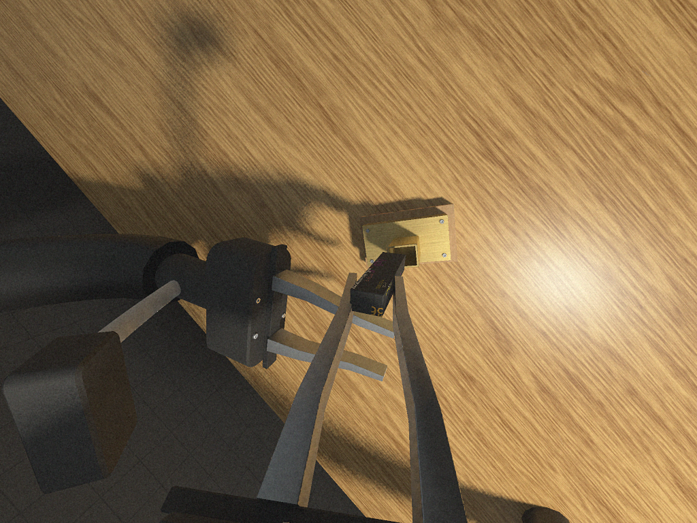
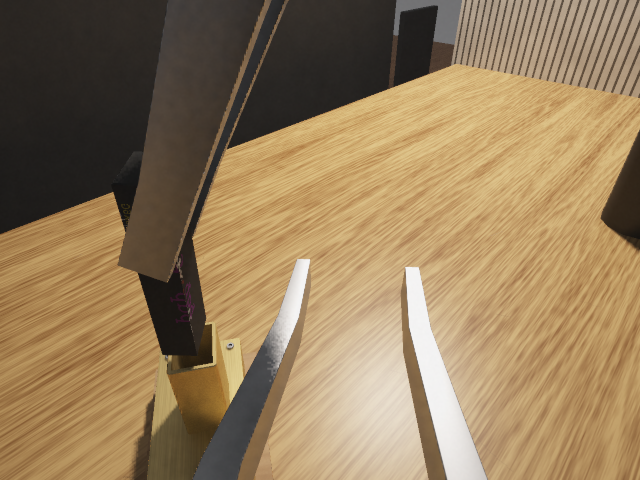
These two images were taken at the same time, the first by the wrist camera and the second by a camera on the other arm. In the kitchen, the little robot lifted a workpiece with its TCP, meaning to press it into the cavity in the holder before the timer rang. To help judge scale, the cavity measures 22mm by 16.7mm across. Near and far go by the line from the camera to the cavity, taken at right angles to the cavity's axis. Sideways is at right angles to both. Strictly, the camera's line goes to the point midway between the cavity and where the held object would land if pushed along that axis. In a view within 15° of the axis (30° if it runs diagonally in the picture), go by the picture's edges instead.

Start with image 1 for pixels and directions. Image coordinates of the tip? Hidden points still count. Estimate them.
x=393, y=260

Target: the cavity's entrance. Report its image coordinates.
x=402, y=256

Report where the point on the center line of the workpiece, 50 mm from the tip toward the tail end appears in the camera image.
x=378, y=284

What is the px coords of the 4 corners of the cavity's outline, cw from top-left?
x=388, y=248, x=415, y=245, x=417, y=265, x=391, y=267

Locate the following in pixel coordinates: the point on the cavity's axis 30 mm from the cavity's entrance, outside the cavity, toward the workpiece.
x=399, y=266

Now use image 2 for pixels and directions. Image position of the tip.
x=185, y=336

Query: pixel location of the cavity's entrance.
x=192, y=345

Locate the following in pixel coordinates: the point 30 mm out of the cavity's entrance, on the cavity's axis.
x=178, y=294

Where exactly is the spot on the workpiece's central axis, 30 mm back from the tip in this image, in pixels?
x=173, y=283

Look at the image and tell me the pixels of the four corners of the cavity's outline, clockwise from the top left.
x=173, y=330, x=211, y=323, x=212, y=362, x=170, y=370

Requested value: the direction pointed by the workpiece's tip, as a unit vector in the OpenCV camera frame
[-0.06, 0.77, 0.64]

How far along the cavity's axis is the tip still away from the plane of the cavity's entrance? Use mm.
13 mm

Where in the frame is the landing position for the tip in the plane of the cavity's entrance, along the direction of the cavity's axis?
x=191, y=357

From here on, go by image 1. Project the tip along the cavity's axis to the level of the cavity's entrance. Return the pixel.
x=395, y=257

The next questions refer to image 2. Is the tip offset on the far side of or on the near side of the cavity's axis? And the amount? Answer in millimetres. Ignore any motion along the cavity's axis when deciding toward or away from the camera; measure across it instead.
Near side, 6 mm

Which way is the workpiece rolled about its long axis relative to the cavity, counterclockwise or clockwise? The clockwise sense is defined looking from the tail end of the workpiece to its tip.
Clockwise

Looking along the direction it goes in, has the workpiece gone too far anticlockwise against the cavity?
No

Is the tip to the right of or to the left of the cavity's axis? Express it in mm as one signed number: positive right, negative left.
-2

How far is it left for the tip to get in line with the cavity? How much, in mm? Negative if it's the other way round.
-2

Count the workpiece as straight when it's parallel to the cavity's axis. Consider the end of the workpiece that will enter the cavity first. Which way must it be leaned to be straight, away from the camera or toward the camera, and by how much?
Toward the camera, 4.6°

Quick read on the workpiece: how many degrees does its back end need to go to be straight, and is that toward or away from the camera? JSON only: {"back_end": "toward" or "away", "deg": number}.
{"back_end": "away", "deg": 4.6}
